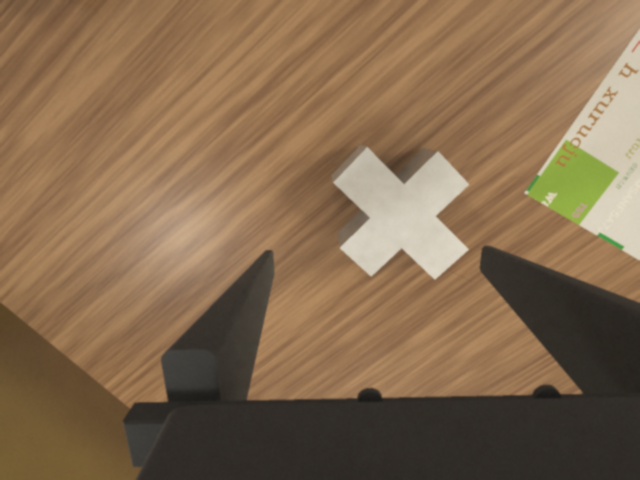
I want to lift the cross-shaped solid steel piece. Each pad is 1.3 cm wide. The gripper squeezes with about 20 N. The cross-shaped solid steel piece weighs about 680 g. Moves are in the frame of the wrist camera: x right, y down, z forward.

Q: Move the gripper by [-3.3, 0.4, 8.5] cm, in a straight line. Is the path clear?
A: No
